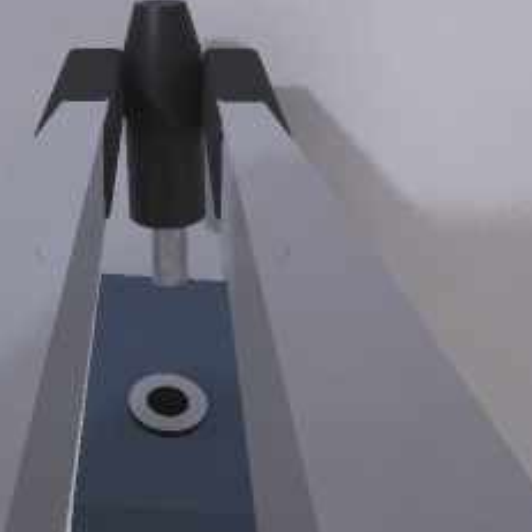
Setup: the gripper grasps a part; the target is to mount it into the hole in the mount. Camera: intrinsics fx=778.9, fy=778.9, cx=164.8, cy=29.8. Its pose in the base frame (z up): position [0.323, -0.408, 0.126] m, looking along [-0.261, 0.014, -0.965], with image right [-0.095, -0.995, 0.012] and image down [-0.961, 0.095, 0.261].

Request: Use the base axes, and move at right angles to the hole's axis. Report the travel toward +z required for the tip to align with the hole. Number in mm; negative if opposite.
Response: 9.0

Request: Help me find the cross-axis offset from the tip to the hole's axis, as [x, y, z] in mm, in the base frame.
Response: [-0.1, -0.6, 9.0]

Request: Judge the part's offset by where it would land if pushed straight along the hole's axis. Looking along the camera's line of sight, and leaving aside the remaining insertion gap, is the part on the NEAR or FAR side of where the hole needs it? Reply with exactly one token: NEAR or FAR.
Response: FAR

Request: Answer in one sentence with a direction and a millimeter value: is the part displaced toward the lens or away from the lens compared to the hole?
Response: It is displaced 8.9 mm away from the lens.

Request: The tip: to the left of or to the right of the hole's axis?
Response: Left

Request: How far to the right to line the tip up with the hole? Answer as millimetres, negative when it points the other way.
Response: 1.3

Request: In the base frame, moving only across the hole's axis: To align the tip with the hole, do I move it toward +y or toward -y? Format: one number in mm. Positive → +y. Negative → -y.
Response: -0.6

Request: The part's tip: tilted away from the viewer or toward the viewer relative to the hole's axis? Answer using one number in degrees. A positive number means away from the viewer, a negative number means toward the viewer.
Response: -4

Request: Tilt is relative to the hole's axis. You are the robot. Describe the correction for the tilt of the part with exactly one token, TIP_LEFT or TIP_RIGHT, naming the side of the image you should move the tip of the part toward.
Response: TIP_LEFT

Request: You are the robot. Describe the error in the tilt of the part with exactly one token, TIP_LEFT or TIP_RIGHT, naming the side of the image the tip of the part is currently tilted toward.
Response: TIP_RIGHT

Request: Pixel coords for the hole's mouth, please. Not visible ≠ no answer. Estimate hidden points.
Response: (168, 401)

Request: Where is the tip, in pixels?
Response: (170, 282)

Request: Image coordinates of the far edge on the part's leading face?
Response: (170, 276)

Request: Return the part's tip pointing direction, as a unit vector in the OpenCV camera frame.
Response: [0.03, 0.98, 0.18]
